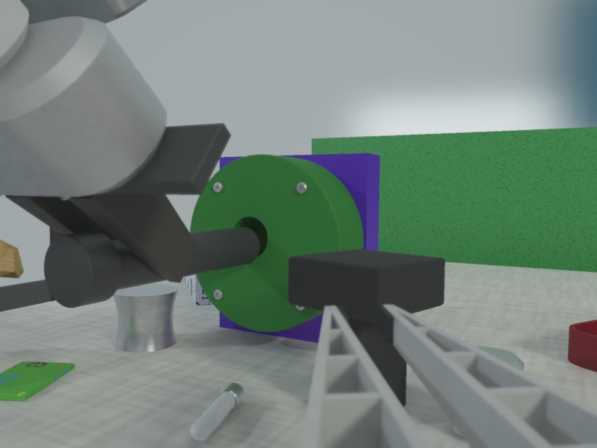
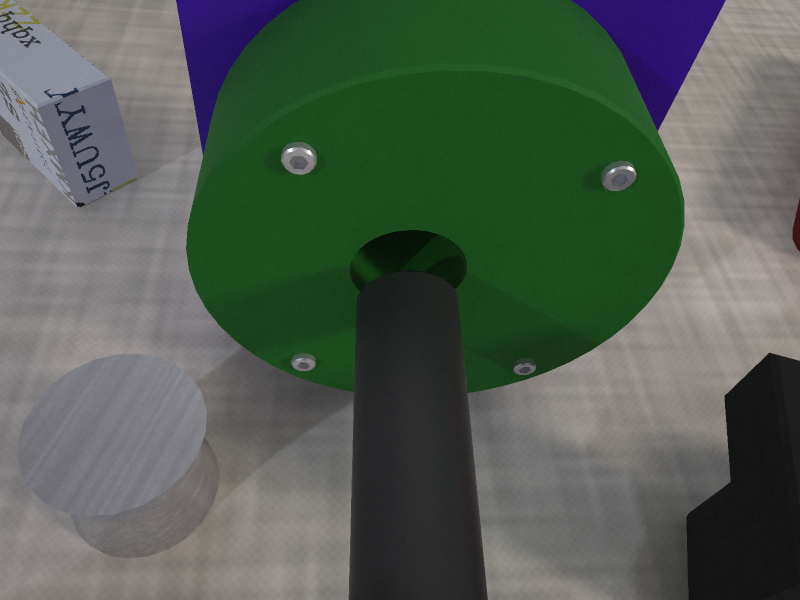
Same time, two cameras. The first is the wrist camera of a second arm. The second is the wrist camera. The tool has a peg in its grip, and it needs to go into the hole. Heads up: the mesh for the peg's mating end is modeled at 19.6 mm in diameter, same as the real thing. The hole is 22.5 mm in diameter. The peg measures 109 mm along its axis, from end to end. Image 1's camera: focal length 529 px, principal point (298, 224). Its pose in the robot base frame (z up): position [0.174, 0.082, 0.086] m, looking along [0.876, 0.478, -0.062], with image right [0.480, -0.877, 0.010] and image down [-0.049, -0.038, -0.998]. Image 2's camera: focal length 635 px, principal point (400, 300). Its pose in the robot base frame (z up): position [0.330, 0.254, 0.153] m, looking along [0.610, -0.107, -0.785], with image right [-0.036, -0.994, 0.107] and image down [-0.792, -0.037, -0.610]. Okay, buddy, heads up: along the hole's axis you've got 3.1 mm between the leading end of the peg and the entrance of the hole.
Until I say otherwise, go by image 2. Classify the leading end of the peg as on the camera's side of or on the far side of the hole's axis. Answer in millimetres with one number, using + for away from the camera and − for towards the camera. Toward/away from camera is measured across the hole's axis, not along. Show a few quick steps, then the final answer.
Image 2: leading end at (407, 296), hole at (408, 270)
Image 1: leading end at (246, 245), hole at (249, 237)
Let g be the gap along the axis, d the offset away from image 2's camera, and s the offset to the right in image 2
s ≈ -0.6 mm
In image 2 it looks 4.8 mm out along the axis: 0.77 g + 0.64 d = 4.8
In image 1 it looks 3.8 mm across the axis (down is positive): 1.0 d = 3.8
Solving: g = 3.1 mm, d = 3.8 mm
So: 3.8

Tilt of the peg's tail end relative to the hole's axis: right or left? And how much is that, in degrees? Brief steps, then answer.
Leading end at (407, 296)
50 mm back along its center line: (416, 566)
If it were straight, that would be at (424, 566)
The difference has a component of 7.4 px left
At about 6.87 px/mm, that's 7.4 / 6.87 = 1.1 mm
Its tail end leans asin(1.1 / 50) = 1° that way, so its leading end points right
So: left, 1°

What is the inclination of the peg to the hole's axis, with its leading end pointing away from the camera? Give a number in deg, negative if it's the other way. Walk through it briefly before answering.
Leading end at (407, 296)
50 mm back along its center line: (416, 566)
If it were straight, that would be at (424, 566)
The difference has a component of 0.3 px towards the camera
At about 1.89 px/mm, that's 0.3 / 1.89 = 0.2 mm
Its tail end leans asin(0.2 / 50) = 0° that way
So: 0
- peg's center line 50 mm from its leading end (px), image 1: (181, 254)
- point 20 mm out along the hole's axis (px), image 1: (227, 240)
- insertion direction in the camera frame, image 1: [0.47, -0.05, 0.88]
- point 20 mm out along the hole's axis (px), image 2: (414, 359)
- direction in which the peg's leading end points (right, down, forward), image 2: [-0.02, -0.79, 0.61]
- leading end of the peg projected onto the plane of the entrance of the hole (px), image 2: (406, 283)
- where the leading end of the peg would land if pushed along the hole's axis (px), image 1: (249, 244)
